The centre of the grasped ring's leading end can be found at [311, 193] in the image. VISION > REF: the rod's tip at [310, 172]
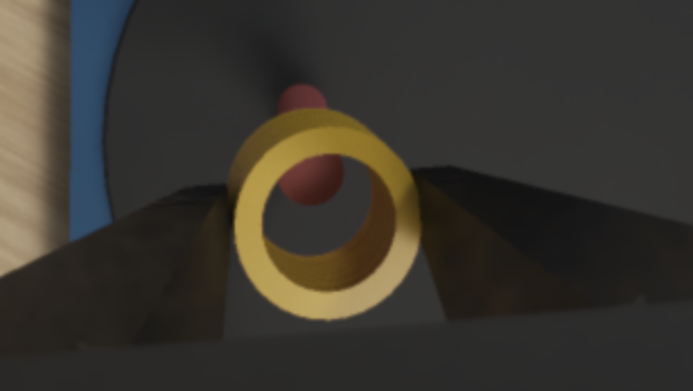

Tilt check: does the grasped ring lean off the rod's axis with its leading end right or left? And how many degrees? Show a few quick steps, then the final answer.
Leading end at [311, 193]
10 mm back along its center line: [322, 211]
If it were straight, that would be at [313, 212]
The difference has a component of 8.9 px right
At about 7.2 px/mm, that's 8.9 / 7.2 = 1.2 mm
Its back end leans asin(1.2 / 10) = 7° that way, so its leading end points left
=> left, 7 deg
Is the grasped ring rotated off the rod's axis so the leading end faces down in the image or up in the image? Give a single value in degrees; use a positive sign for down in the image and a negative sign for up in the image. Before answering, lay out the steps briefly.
Leading end at [311, 193]
10 mm back along its center line: [322, 211]
If it were straight, that would be at [313, 212]
The difference has a component of 0.3 px up in the image
At about 7.28 px/mm, that's 0.3 / 7.28 = 0.0 mm
Its back end leans asin(0.0 / 10) = 0° that way
=> 0
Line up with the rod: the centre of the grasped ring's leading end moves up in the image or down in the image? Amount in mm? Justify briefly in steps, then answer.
Leading end at [311, 193], rod at [310, 172]
Gap along the axis ≈ 1.7 mm
Pushed straight on, it lands at [310, 191]
Its miss has a component of 18.6 px down in the image
Scale that way ≈ 6.72 px/mm
Offset = 18.6 / 6.72 = 2.8 mm
=> up, 2.8 mm
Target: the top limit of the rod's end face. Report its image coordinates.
[310, 138]
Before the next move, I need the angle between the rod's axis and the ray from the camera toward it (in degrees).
13 deg
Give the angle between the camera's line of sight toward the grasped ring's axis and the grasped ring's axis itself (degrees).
16 deg
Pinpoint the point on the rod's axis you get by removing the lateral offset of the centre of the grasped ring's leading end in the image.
[311, 175]
